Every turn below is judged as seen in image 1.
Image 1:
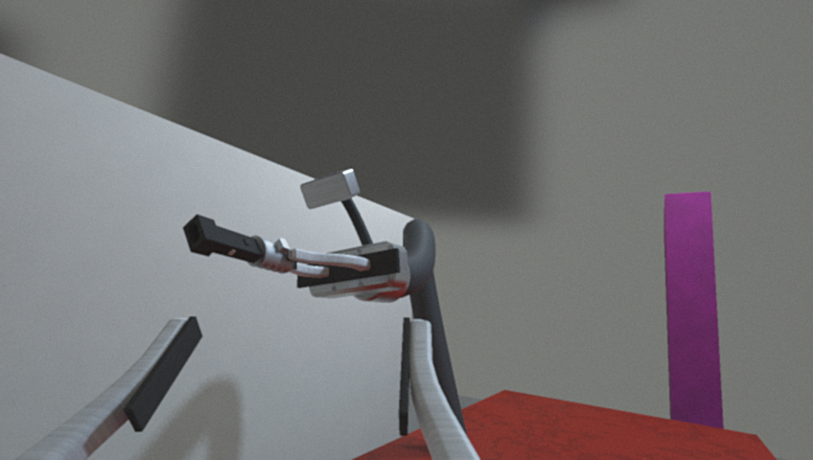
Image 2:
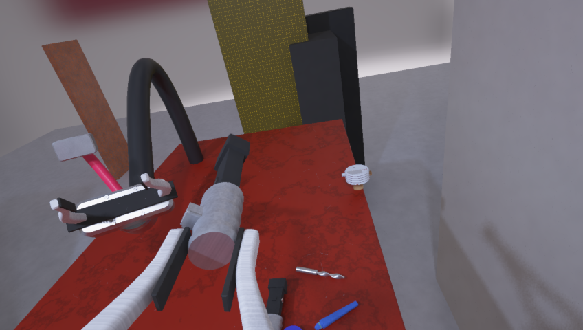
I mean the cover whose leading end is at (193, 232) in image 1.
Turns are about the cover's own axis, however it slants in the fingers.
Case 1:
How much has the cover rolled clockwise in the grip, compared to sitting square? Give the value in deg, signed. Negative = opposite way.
-31

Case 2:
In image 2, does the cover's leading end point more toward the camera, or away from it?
Away
